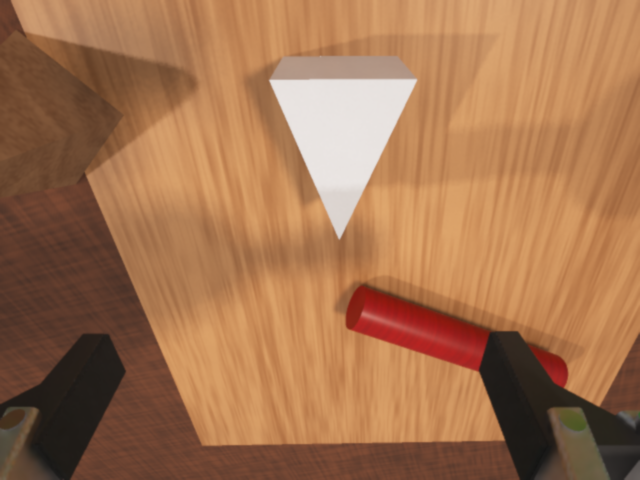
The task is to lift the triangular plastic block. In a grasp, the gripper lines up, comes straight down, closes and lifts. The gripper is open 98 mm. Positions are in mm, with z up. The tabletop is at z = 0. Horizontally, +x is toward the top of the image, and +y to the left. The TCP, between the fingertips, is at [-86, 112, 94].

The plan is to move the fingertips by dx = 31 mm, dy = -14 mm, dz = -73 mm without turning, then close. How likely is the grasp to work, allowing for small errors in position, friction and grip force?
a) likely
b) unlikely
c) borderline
a

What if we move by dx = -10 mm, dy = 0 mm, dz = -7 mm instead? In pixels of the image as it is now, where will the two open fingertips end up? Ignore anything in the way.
[138, 355] and [467, 353]

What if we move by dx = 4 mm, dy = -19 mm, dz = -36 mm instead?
[216, 262] and [508, 259]
